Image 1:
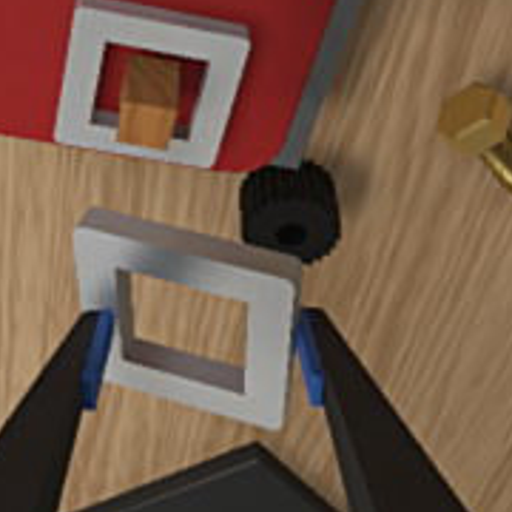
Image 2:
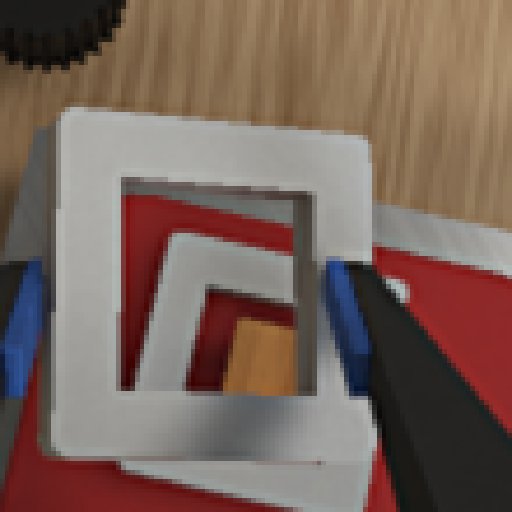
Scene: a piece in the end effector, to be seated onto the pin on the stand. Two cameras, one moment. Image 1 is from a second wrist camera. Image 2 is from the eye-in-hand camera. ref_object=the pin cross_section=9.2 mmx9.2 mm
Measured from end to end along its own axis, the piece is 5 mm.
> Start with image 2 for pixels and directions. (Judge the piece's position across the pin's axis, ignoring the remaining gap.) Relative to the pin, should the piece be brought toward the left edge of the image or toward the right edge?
It should be brought toward the right edge.
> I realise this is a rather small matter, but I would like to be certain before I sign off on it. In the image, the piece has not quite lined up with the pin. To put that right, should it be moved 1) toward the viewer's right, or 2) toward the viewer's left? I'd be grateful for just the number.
1
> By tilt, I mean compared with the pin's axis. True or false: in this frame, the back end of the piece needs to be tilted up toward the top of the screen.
True
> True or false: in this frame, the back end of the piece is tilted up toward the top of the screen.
False
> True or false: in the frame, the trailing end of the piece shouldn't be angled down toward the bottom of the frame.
True
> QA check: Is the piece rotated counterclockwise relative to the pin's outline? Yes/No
Yes
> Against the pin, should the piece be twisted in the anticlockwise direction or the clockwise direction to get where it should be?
clockwise
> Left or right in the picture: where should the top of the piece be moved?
Left
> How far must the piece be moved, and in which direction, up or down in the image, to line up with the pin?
1 mm down
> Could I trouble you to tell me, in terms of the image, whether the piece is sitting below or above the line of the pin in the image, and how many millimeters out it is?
Above, 1 mm
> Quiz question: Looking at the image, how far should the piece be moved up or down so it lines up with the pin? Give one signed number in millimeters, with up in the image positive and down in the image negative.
-1 mm
